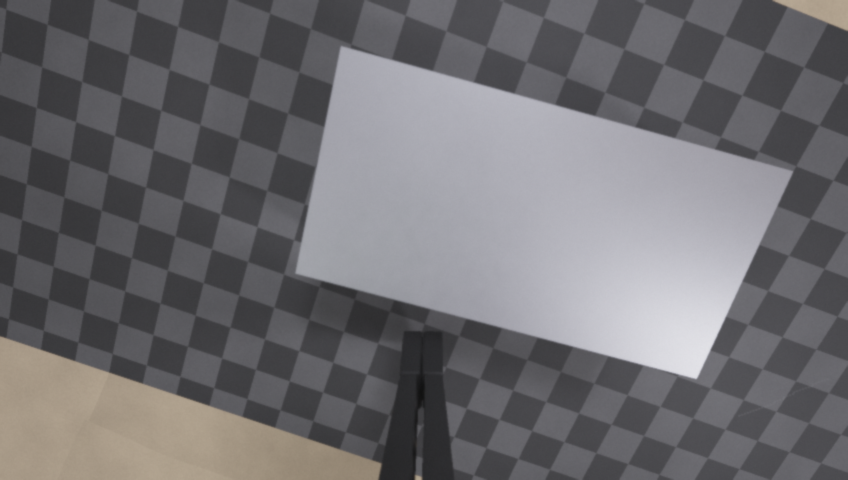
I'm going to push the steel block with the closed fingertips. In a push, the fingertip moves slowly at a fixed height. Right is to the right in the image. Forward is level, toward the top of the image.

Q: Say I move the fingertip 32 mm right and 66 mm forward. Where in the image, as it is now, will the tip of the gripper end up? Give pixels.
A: [527, 152]

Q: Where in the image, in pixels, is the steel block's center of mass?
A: [516, 214]

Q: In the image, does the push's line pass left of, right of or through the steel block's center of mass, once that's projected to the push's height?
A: Left of it

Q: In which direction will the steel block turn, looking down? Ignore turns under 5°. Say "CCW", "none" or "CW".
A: CW
